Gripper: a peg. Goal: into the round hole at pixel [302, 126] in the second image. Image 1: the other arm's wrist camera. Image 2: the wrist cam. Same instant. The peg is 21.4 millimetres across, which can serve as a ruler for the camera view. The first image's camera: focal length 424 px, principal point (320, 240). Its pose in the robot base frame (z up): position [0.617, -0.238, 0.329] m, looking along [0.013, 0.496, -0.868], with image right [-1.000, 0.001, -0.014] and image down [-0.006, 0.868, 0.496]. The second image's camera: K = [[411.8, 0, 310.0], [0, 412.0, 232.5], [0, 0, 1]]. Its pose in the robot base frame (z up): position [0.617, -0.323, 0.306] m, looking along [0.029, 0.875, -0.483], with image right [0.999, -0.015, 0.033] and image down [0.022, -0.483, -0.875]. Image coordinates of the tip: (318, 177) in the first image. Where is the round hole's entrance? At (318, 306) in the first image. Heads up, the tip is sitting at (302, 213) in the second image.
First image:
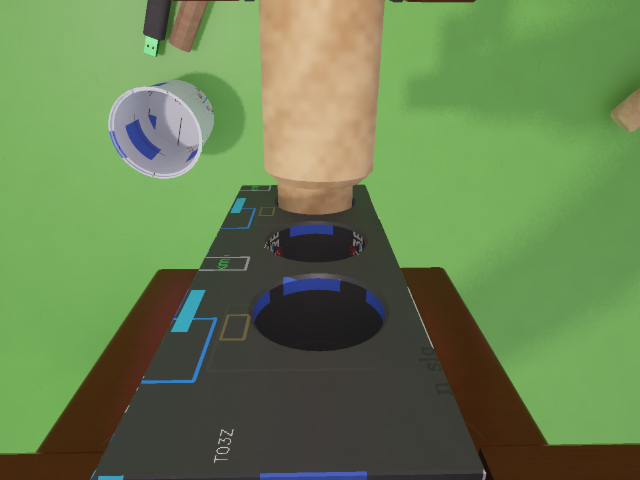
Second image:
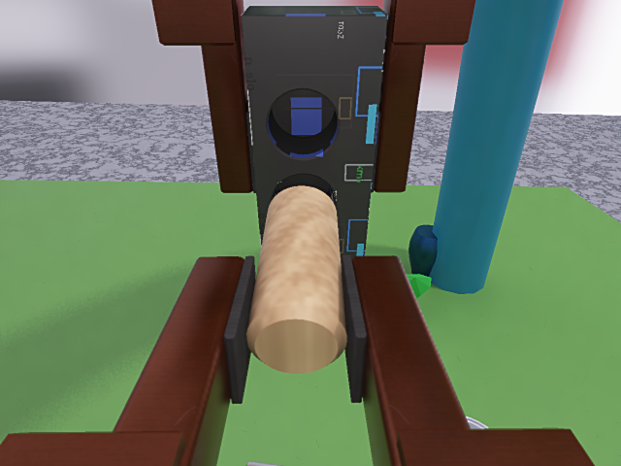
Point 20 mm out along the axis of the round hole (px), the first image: (319, 192)
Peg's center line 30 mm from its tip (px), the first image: (321, 6)
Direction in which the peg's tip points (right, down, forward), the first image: [-0.02, 0.92, 0.40]
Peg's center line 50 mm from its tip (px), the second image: (296, 338)
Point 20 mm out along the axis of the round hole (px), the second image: (302, 152)
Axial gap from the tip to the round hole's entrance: 16.3 mm
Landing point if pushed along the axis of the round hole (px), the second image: (302, 187)
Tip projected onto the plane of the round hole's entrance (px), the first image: (318, 250)
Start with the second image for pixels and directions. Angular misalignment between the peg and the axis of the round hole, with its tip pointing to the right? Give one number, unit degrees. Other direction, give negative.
1
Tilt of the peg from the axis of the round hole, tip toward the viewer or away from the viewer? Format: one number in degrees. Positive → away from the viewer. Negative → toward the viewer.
0
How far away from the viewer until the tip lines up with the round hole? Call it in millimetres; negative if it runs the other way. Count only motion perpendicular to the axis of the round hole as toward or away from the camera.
-22.0
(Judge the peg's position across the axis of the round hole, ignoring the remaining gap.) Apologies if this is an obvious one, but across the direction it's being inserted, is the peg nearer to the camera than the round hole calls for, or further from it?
further
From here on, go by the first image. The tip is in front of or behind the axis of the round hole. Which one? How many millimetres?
Behind, 22.0 mm
